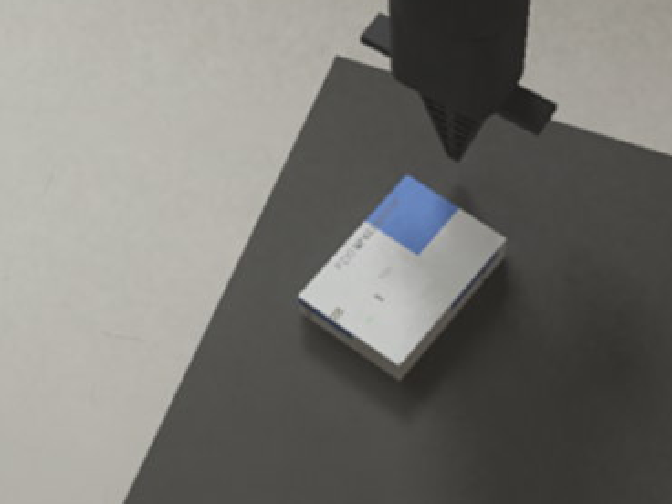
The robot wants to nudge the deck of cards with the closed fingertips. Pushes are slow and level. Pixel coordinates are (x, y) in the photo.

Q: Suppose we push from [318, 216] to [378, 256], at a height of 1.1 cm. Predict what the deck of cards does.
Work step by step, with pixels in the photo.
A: In the photo, it goes mostly right.
The center of mass is at [403, 275].
The push's line passes through the center of mass.
Pushing right, through the center of mass, slides it with almost no turn.
Answer: It slides along with almost no turn.
